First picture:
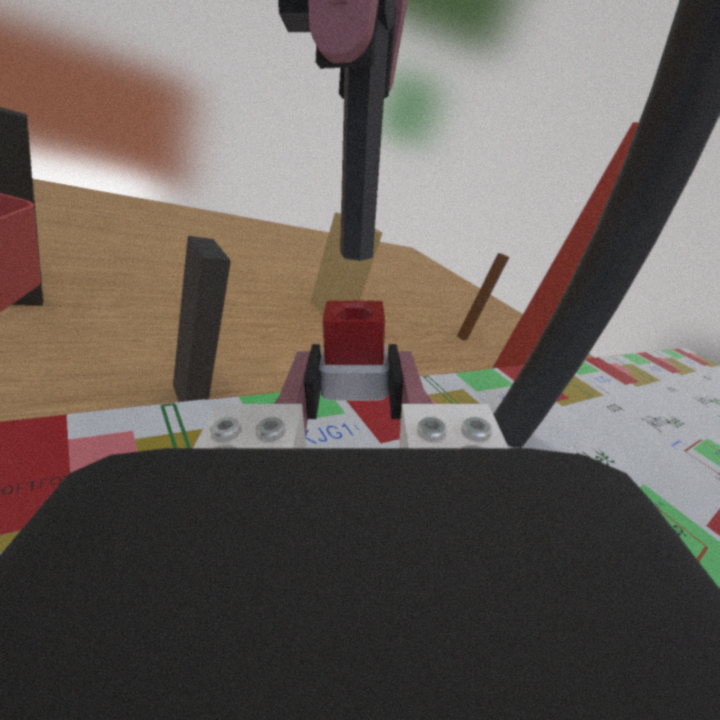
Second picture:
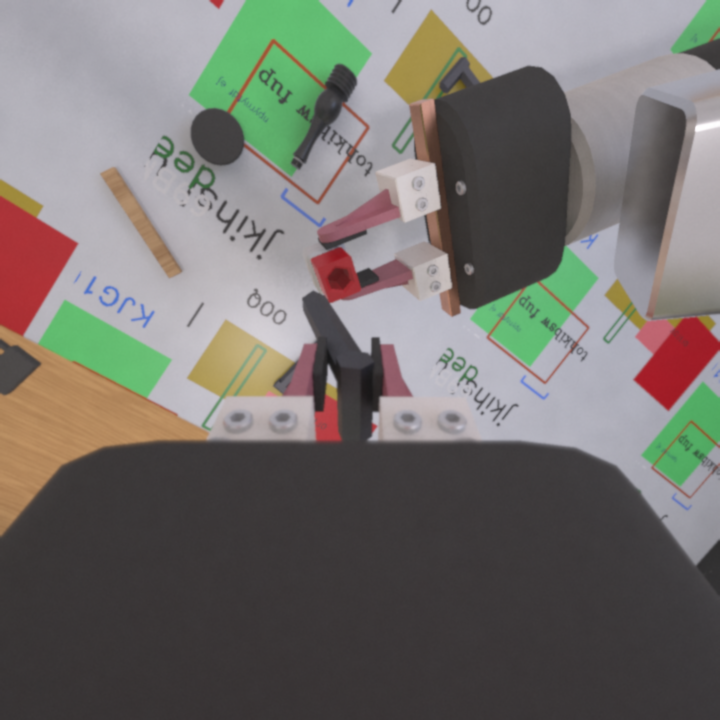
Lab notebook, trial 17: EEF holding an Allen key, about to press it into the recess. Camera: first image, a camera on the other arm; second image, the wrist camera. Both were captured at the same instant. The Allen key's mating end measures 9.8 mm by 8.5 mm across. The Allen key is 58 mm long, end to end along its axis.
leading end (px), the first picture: (356, 256)
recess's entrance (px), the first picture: (354, 310)
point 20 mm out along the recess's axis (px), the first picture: (353, 232)
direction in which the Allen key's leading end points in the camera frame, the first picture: [-0.05, 0.86, 0.51]
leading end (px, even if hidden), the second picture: (313, 302)
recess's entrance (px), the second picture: (340, 280)
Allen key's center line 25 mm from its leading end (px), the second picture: (329, 330)
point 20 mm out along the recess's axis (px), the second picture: (355, 299)
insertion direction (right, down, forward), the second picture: [-0.31, -0.51, 0.80]
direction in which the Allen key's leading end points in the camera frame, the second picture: [-0.29, -0.47, 0.83]
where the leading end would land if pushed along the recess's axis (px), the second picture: (307, 291)
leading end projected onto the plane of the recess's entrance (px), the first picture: (356, 292)
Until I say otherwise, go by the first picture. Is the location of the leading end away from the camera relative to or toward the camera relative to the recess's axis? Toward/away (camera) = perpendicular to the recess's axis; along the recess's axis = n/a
away
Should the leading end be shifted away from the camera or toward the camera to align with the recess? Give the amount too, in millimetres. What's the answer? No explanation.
13.5 mm toward
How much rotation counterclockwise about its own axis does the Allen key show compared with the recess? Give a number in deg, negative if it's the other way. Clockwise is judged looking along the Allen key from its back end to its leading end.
-17
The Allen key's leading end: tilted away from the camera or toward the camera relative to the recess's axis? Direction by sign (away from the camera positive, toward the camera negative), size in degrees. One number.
0
